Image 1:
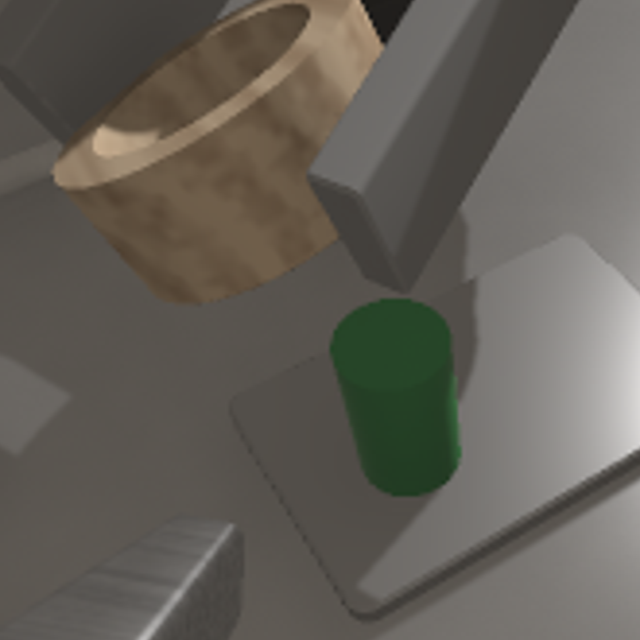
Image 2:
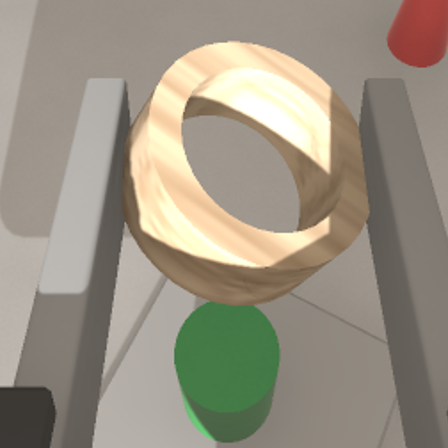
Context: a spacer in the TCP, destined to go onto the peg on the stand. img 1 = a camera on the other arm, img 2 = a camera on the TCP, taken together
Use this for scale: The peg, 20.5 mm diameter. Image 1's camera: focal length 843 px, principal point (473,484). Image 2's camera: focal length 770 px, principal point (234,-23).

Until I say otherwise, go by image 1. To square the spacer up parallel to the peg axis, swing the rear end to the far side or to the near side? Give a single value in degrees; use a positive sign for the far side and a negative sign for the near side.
-15
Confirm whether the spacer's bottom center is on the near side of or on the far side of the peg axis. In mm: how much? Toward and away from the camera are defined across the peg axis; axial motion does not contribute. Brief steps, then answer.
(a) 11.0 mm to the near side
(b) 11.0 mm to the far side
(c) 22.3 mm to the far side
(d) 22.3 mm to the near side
Image 1: bottom at (280,197), peg at (390,342)
Image 2: bottom at (225,188), peg at (227,352)
Let g be the gap along the axis, d the offset away from image 1's camera, and s the offset to the right in image 1
s ≈ -10.6 mm
In image 1 it looks 18.8 mm out along the axis: 0.67 g + 0.74 d + 0.04 s = 18.8
In image 2 it looks 24.3 mm out along the axis: 0.23 g - 0.73 d - 0.65 s = 24.3
Solving: g = 40.8 mm, d = -11.0 mm
So: a
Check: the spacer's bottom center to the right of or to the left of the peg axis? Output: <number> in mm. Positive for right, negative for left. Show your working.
Bottom at (280,197), peg at (390,342)
Gap along the axis ≈ 40.8 mm
Pushed straight on, it lands at (338,406)
Its miss has a component of 64.8 px left
Scale that way ≈ 6.13 px/mm
Offset = 64.8 / 6.13 = 10.6 mm
So: -10.6
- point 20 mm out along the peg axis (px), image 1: (374,251)
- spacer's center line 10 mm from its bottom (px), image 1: (229,121)
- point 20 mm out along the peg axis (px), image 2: (226,323)
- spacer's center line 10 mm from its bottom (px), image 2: (251,160)
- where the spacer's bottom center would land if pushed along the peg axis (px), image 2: (227,272)
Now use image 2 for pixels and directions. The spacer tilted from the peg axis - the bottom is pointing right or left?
left
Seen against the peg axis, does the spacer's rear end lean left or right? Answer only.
right
